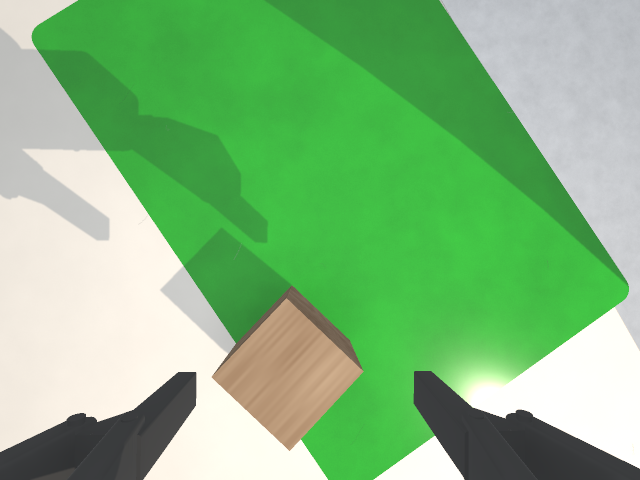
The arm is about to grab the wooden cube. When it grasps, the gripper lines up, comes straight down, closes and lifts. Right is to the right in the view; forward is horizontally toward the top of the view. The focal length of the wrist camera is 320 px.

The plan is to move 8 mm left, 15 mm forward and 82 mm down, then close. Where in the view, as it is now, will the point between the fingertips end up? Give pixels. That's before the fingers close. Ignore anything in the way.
[295, 312]

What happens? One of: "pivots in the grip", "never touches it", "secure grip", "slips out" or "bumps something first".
slips out
